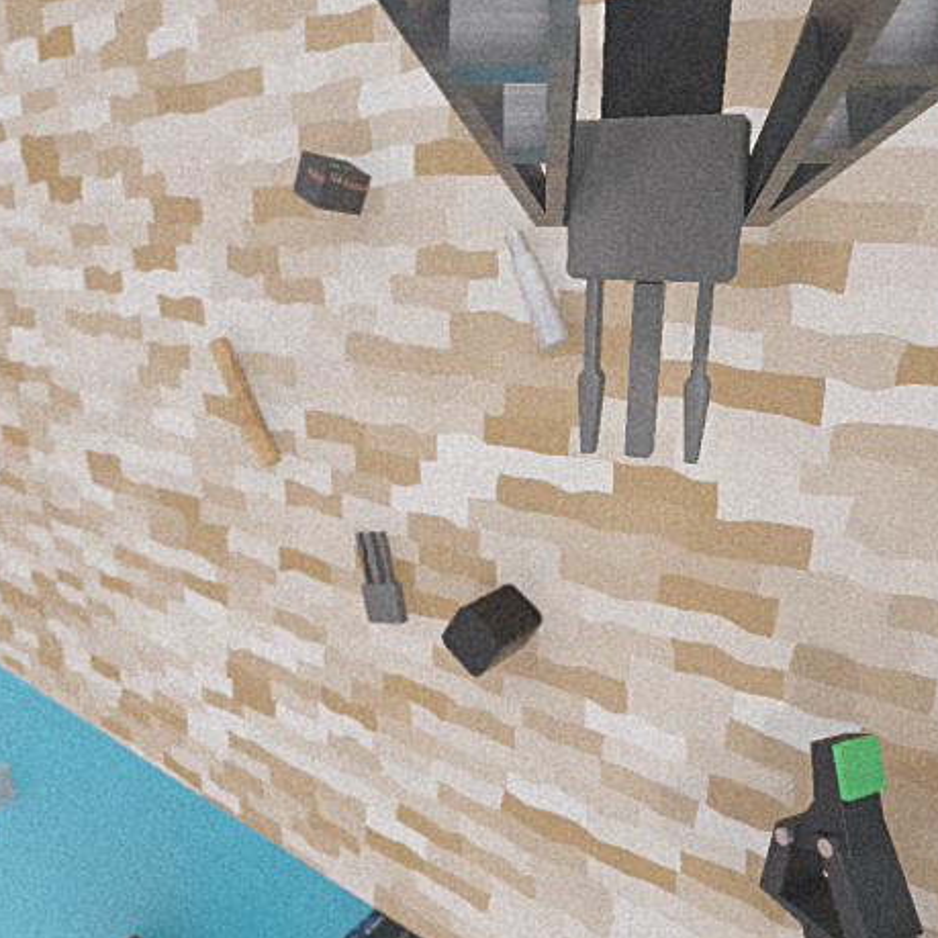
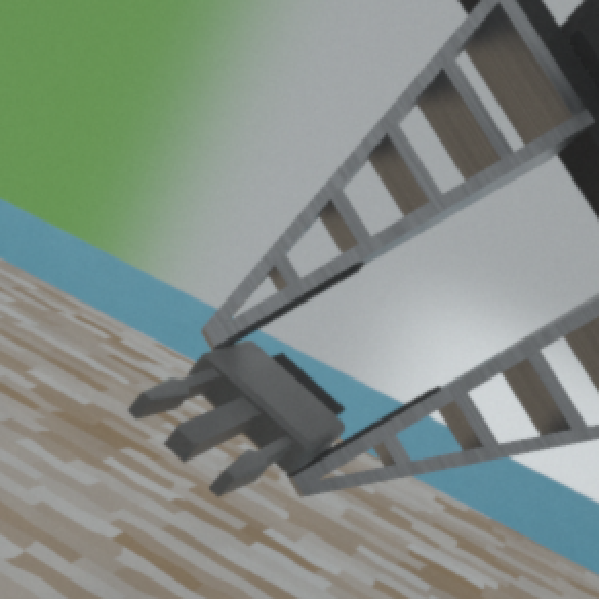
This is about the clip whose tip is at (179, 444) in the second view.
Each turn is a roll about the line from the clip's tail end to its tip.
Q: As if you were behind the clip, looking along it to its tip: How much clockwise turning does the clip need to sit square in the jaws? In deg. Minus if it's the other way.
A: -18
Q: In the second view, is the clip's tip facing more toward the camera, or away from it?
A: toward
